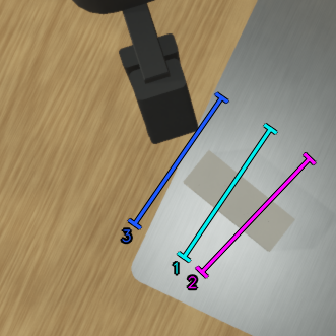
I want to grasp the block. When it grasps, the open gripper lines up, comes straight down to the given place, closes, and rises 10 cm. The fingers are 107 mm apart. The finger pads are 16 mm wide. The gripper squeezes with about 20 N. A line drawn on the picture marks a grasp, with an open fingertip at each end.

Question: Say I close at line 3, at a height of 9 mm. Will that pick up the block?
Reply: No
